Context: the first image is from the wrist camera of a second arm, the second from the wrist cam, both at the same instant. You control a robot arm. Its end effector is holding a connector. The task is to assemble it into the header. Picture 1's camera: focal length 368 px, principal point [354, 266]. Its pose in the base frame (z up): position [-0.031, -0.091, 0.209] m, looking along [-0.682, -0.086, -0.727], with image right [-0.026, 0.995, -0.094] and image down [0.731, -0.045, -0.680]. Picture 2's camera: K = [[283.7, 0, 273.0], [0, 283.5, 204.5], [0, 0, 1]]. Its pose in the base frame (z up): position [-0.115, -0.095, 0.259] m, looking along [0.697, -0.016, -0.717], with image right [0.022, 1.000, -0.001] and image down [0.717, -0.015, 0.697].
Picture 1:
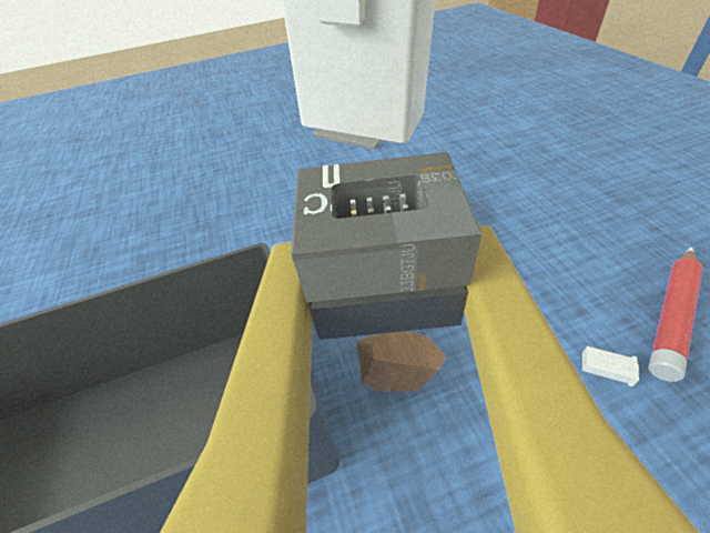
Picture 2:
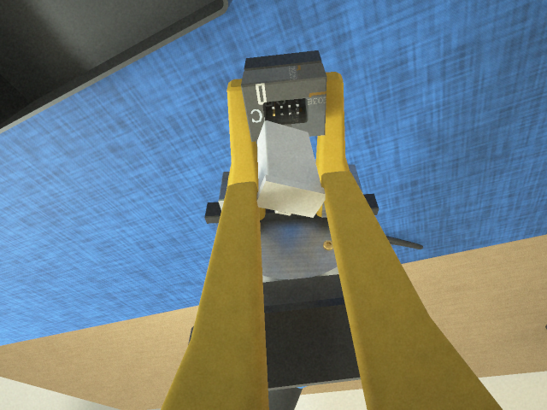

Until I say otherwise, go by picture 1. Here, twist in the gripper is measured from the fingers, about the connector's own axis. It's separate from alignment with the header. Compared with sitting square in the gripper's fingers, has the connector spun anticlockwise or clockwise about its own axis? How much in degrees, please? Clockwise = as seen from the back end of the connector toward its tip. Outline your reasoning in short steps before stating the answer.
Across its tip, its midline runs from [313, 112] to [416, 128]
Square in the fingers, that would run from [308, 123] to [417, 116]
So it's rolled about 25° clockwise
=> 25° clockwise
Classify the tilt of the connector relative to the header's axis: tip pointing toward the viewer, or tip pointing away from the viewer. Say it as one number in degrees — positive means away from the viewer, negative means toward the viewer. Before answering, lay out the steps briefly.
Tip at [362, 120]
10 mm back along its center line: [360, 23]
If it were straight, that would be at [354, 23]
The difference has a component of 0.6 px toward the viewer
At about 3.24 px/mm, that's 0.6 / 3.24 = 0.2 mm
Its back end leans asin(0.2 / 10) = 1° that way, so its tip points away from the viewer
=> 1
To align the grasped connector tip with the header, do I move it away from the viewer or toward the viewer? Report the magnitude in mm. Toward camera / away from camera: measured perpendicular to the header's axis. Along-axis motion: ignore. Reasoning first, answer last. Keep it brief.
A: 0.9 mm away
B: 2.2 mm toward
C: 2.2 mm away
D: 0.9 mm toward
Picture 1: tip at [362, 120], header at [378, 195]
Picture 2: tip at [282, 137], header at [285, 112]
Let g be the gap along the axis, d the offset away from picture 1's camera, and s the offset to the right in picture 1
s ≈ -1.3 mm
In picture 1 it looks 8.9 mm out along the axis: 0.79 g + 0.62 d + 0.01 s = 8.9
In picture 2 it looks 6.4 mm out along the axis: 0.47 g - 0.88 d + 0.03 s = 6.4
Solving: g = 12.0 mm, d = -0.9 mm
=> A
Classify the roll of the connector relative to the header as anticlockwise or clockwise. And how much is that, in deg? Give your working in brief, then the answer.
Across its tip, its midline runs from [313, 112] to [416, 128]
Matched to the header, that would run from [308, 123] to [417, 116]
So it's rolled about 25° clockwise
=> 25° clockwise
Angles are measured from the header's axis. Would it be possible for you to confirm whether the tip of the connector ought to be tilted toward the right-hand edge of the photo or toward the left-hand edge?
It ought to be tilted toward the right-hand edge.
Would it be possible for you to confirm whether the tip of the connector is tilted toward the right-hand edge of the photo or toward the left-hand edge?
It is tilted toward the left-hand edge.
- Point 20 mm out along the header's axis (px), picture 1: [368, 41]
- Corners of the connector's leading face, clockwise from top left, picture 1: [326, 98], [424, 113], [406, 146], [299, 127]
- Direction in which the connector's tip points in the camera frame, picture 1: [0.04, 0.64, 0.76]
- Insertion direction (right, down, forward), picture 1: [0.09, 0.66, 0.75]
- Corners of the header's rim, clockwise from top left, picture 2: [262, 102], [307, 97], [308, 122], [265, 126]
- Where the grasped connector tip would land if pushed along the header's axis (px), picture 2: [281, 115]
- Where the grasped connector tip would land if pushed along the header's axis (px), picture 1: [369, 200]
